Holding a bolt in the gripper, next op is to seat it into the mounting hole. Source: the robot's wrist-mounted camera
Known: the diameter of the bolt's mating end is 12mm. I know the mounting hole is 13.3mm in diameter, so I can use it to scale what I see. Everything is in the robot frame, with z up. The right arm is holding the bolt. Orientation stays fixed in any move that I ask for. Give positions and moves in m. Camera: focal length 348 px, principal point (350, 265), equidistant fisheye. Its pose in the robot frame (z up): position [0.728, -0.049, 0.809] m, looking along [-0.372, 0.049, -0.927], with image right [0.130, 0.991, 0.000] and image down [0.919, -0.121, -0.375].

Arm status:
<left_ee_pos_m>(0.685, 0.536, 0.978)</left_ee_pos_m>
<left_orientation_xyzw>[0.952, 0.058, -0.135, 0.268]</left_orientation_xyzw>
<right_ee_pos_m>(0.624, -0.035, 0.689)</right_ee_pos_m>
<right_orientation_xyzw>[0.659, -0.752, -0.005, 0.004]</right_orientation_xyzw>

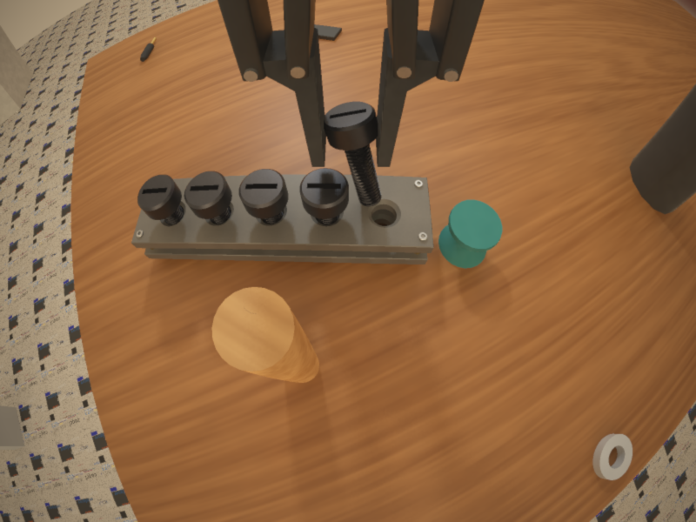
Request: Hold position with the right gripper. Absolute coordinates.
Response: (0.624, -0.035, 0.689)
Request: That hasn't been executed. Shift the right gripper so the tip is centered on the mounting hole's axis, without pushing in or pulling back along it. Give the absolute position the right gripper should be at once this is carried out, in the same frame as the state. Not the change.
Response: (0.631, -0.029, 0.689)
